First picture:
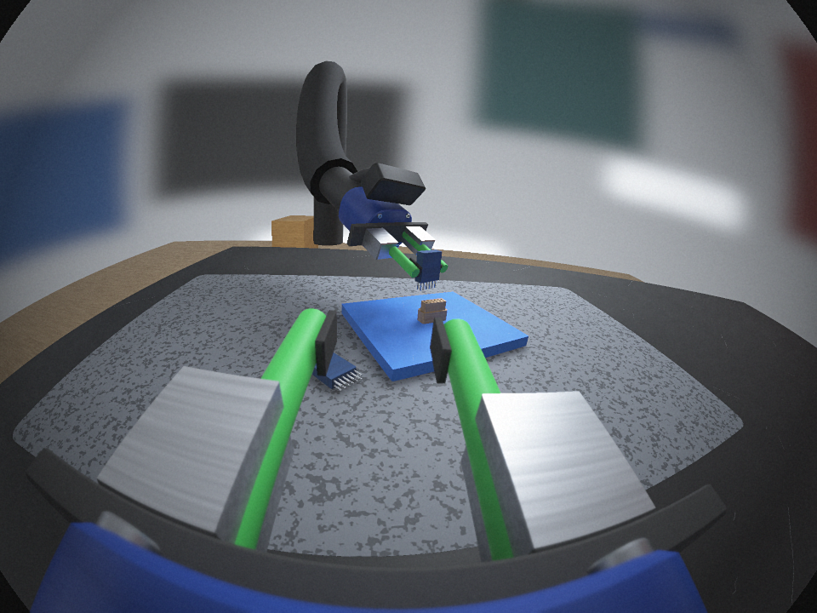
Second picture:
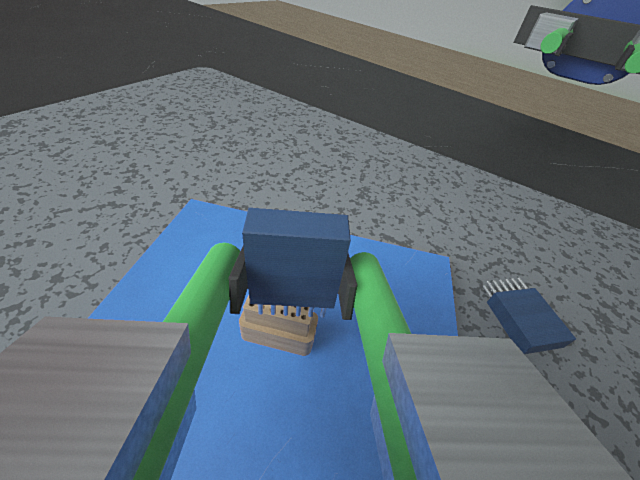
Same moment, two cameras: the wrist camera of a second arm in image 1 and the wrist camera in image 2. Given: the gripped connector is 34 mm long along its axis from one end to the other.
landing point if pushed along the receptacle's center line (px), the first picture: (425,299)
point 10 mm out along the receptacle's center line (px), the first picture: (435,290)
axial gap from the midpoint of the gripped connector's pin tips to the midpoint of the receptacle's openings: 10.2 mm
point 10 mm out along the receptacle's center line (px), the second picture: (279,287)
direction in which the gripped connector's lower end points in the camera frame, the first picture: [-0.08, 0.92, 0.37]
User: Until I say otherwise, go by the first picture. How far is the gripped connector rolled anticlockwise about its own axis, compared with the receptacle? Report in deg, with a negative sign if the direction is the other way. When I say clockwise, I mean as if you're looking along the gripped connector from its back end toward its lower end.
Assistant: 13
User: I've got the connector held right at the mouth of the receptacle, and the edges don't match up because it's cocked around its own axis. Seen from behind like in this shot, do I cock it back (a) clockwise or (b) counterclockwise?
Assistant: a
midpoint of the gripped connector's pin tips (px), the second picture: (292,308)
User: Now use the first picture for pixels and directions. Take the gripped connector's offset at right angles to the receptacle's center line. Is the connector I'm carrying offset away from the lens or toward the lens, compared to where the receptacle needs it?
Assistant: It's offset away from the lens.
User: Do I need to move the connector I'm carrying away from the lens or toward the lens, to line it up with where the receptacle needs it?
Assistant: I need to move it toward the lens.
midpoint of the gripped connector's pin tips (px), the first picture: (426,288)
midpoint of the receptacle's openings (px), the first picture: (433,300)
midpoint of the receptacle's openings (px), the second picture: (279,305)
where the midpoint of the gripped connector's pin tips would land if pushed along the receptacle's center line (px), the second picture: (291,326)
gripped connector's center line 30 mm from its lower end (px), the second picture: (297,234)
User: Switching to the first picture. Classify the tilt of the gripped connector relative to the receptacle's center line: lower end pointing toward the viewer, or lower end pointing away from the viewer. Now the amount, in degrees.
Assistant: 0 degrees
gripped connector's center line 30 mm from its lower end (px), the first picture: (429,255)
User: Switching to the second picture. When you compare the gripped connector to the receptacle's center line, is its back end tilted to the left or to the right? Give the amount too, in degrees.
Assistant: 0 degrees
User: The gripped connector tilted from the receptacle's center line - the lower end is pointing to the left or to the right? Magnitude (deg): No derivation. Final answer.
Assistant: 0 degrees
